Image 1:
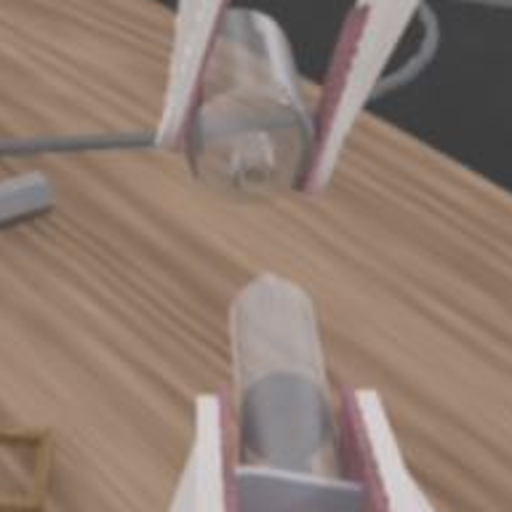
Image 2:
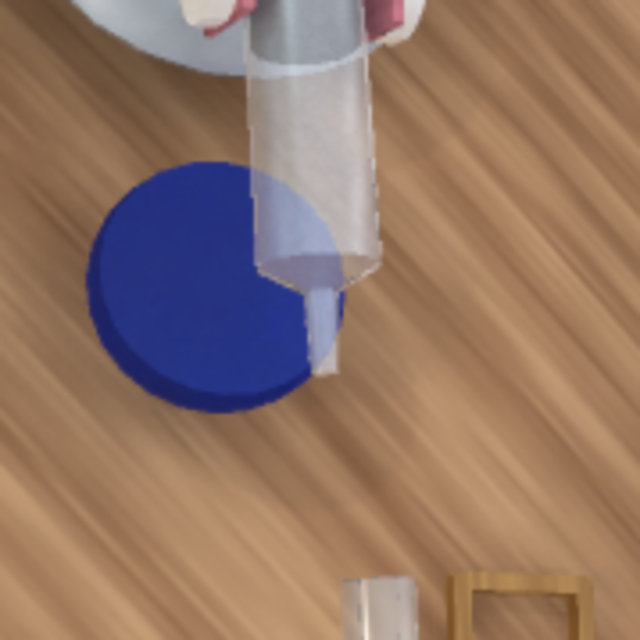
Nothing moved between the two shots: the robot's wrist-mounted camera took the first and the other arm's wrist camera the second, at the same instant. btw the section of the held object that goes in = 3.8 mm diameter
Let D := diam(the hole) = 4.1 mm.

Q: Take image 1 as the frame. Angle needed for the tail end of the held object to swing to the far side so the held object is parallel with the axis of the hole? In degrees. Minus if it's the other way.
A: +0.6
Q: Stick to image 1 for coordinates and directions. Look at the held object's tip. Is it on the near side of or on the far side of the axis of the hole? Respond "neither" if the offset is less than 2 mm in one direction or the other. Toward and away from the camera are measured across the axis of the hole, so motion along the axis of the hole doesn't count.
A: far side
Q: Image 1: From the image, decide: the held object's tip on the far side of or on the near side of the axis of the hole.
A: far side
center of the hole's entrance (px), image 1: (254, 176)
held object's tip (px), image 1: (266, 279)
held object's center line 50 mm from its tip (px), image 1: (289, 451)
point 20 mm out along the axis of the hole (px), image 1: (261, 222)
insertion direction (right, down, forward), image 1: [-0.01, -0.62, 0.78]
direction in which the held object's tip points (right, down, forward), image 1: [-0.01, -0.61, 0.79]
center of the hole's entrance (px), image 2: (377, 578)
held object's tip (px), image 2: (324, 373)
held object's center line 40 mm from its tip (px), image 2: (305, 38)
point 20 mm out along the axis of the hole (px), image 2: (366, 389)
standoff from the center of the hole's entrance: 23.4 mm
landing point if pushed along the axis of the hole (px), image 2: (336, 582)
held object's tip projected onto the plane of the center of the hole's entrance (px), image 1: (258, 221)
